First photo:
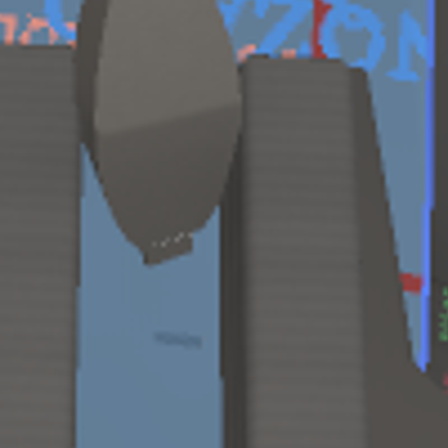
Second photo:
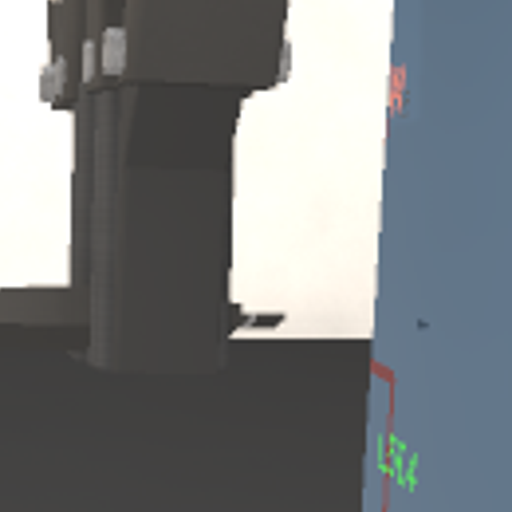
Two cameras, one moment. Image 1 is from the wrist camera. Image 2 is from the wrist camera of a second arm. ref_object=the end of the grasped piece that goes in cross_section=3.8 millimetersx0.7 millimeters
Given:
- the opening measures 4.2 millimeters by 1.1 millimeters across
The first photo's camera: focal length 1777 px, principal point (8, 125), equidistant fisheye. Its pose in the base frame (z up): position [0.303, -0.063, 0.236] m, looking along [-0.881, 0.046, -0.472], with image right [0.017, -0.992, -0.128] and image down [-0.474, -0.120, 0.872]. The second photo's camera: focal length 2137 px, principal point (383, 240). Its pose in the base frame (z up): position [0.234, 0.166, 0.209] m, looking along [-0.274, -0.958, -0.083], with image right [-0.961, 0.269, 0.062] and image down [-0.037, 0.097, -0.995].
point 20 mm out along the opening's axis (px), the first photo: (205, 244)
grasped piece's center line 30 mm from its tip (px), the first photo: (154, 55)

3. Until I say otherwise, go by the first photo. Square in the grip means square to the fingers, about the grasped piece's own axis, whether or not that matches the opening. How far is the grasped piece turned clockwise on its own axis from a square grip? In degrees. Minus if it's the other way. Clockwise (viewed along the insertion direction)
-19.8
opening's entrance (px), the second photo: (422, 326)
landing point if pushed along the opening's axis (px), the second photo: (429, 325)
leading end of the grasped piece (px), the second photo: (279, 321)

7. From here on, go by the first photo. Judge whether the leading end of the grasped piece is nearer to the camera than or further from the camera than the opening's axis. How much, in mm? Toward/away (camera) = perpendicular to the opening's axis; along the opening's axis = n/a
nearer, 0.8 mm

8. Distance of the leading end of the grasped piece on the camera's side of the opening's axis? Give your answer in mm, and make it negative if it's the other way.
+0.8
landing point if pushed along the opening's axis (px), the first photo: (147, 340)
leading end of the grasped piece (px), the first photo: (167, 256)
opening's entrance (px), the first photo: (178, 339)
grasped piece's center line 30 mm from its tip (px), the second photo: (19, 317)

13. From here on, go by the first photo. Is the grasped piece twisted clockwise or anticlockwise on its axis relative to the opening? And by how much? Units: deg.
anticlockwise, 24.8°

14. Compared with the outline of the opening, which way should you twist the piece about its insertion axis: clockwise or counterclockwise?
Twist it clockwise.
